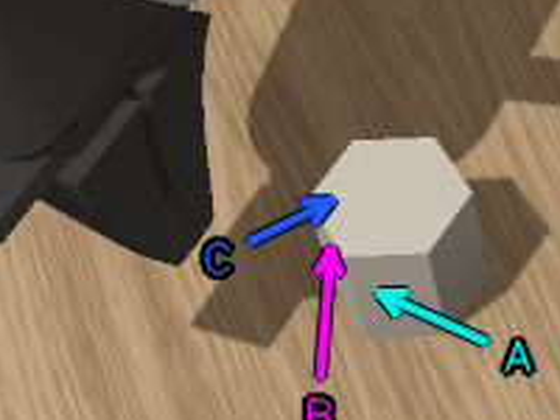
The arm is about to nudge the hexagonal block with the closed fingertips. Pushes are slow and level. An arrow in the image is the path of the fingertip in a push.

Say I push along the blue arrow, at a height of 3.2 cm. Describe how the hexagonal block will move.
It slides, and turns clockwise by about 10° (seen from above).
